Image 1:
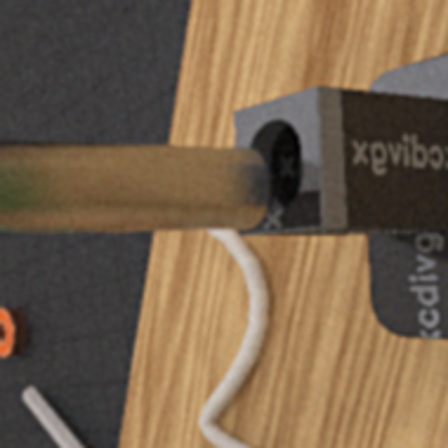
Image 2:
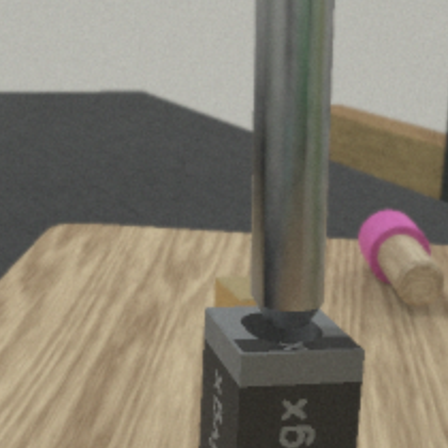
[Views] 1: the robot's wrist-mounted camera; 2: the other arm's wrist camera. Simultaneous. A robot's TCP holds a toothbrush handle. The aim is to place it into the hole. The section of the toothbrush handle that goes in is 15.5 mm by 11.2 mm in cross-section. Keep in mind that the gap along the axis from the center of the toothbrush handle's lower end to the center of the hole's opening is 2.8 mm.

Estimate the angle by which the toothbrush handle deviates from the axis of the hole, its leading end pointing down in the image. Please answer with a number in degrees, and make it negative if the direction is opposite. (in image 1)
-1
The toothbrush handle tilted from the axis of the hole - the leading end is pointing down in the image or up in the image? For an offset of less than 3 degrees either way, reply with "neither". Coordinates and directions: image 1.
neither
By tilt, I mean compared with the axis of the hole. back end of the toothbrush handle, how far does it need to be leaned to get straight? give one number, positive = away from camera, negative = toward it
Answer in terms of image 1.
-2°
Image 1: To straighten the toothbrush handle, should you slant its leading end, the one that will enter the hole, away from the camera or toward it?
away
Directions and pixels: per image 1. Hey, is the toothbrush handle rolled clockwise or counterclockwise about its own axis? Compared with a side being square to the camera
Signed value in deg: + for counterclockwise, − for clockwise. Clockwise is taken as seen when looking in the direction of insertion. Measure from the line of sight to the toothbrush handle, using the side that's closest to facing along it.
7
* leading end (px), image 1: (261, 188)
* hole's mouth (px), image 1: (274, 165)
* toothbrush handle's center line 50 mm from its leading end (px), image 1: (26, 187)
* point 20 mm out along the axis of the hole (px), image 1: (192, 161)
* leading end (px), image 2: (286, 319)
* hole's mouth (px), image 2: (281, 326)
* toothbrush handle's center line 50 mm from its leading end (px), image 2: (293, 21)
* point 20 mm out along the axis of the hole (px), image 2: (288, 215)
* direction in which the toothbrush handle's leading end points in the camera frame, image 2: [0.00, 0.96, 0.29]
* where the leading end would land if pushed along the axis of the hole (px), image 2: (285, 335)
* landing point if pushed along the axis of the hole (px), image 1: (272, 189)
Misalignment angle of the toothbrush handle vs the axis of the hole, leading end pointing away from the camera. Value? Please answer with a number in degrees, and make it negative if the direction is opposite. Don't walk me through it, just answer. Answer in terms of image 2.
1
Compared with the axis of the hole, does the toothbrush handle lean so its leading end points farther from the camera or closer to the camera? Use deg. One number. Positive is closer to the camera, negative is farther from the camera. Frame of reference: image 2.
-1
